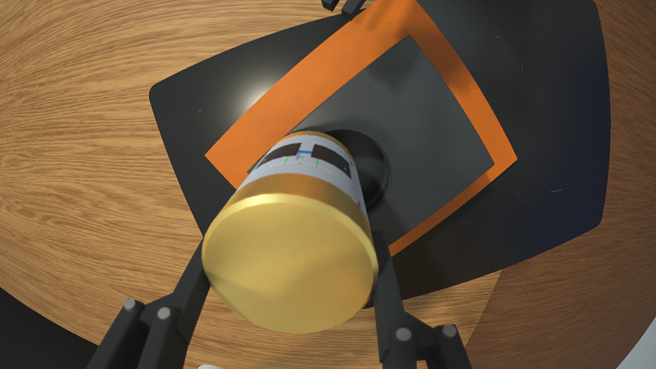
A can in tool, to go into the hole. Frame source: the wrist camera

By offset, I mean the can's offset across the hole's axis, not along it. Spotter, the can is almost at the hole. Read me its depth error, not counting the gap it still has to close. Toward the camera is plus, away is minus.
+2.8 mm

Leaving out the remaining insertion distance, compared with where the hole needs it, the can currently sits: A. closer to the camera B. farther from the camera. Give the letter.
A

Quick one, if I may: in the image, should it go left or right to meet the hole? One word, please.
right
